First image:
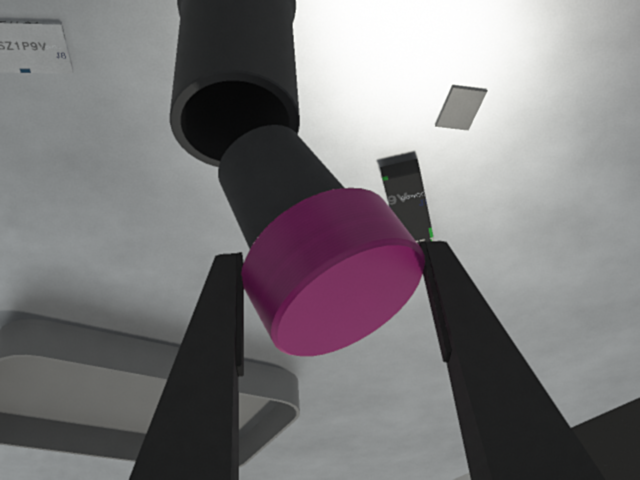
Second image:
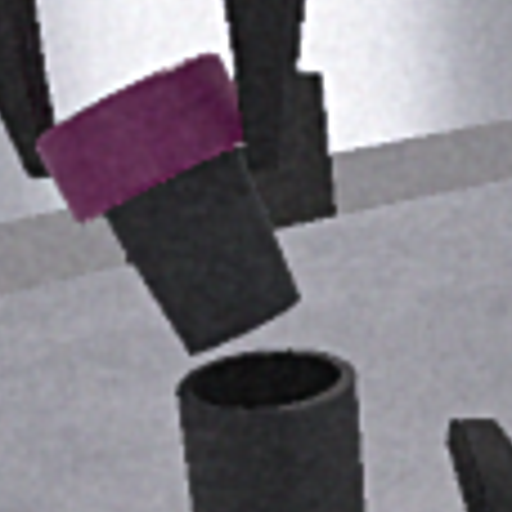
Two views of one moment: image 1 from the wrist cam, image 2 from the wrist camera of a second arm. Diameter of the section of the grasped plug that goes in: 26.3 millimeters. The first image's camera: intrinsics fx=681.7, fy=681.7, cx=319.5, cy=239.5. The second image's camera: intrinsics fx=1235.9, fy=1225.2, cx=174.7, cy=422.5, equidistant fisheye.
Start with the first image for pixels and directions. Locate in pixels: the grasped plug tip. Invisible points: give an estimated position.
[260, 162]

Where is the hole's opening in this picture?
[235, 124]

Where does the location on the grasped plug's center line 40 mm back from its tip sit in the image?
[337, 280]

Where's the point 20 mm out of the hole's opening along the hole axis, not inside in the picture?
[234, 182]

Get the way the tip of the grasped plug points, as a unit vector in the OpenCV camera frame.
[-0.46, -0.70, 0.55]

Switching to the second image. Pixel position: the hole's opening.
[265, 378]

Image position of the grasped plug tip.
[245, 326]

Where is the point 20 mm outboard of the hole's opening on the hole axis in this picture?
[254, 271]

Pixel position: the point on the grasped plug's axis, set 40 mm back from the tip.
[142, 129]

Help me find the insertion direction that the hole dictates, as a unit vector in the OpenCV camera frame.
[0.12, 0.92, 0.38]

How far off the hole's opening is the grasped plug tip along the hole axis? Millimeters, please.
8 mm

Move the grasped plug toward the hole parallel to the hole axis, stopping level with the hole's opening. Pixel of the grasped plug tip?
[249, 365]

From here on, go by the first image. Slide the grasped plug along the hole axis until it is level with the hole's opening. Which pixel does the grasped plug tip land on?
[260, 141]

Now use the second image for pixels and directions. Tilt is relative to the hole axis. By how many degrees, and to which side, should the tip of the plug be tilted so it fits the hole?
21° to the left

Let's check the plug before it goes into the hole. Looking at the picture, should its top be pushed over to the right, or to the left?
Right

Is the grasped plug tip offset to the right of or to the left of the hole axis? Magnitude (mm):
left, 3 mm

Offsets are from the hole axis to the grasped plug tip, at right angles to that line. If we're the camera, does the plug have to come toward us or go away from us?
toward us

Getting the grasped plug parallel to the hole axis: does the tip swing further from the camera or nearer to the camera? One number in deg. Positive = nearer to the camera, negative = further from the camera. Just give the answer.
-11

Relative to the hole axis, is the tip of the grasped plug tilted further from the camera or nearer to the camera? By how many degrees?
nearer, 11 deg

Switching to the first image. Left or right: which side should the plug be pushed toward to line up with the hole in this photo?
left

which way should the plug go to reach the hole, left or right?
left
